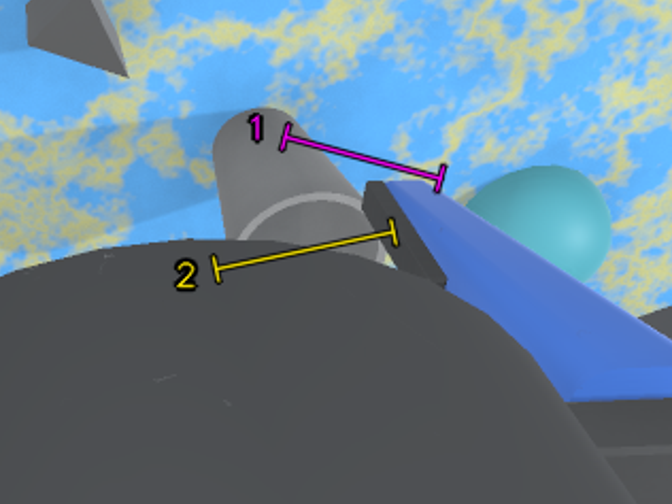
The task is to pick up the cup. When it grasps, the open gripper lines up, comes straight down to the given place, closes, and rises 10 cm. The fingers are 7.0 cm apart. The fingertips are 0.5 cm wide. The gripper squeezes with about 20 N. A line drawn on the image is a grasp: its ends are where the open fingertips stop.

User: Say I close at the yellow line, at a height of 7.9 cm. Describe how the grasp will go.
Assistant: It's held firmly, and lifts cleanly.
